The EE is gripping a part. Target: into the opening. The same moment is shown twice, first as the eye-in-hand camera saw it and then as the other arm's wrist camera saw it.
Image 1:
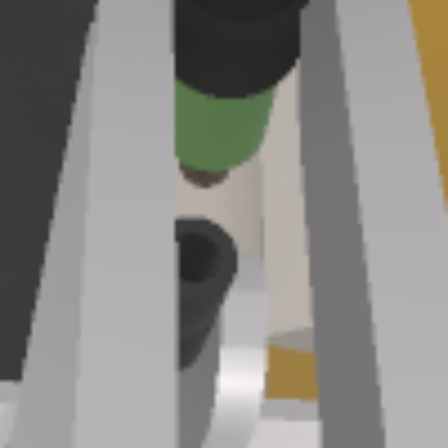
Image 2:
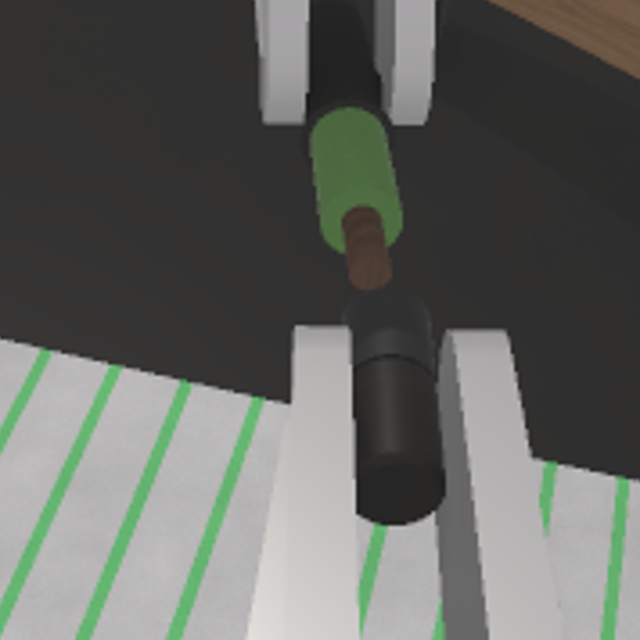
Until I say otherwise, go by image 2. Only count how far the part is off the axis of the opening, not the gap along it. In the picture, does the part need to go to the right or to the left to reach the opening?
It needs to go to the right.
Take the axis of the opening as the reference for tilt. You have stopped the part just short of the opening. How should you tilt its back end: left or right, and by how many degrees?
Right, 4°
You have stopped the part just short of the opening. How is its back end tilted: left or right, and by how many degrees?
Left, 4°
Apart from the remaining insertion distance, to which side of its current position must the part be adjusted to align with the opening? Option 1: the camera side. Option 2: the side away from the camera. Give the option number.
1
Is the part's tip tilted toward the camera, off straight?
No.
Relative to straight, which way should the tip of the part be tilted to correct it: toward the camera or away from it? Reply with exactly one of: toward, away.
toward
